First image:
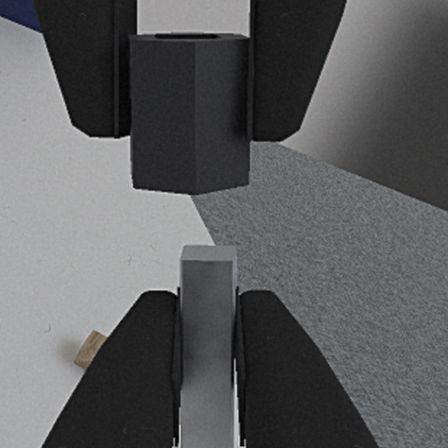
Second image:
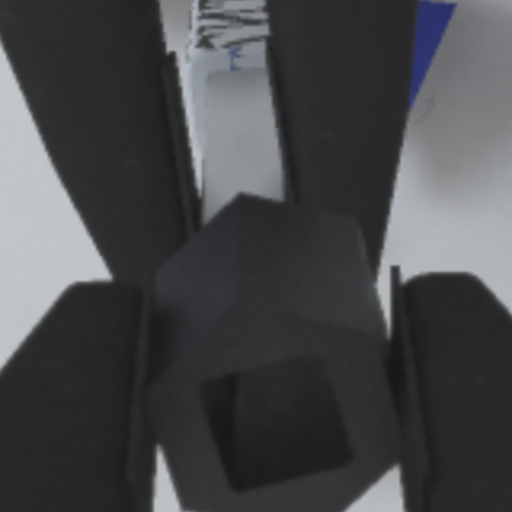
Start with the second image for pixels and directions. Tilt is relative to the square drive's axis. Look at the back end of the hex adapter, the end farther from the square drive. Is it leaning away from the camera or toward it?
Toward it

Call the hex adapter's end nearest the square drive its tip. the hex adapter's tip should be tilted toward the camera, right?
yes

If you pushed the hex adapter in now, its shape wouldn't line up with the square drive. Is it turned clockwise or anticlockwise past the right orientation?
It's turned anticlockwise past it.

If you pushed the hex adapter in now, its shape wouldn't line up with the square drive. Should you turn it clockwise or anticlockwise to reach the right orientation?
Turn it clockwise.

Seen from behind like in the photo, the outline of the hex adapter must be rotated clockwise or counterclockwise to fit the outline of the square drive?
clockwise

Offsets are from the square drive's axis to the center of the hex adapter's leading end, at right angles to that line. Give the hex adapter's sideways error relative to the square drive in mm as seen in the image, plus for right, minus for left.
+2 mm

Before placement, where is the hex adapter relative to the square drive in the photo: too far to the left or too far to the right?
It's too far to the right.

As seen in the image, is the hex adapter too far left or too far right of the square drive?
Too far right

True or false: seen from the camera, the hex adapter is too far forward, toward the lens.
True

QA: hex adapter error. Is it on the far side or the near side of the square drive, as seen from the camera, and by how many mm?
Near side, 9 mm

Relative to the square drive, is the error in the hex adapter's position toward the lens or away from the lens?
Toward the lens
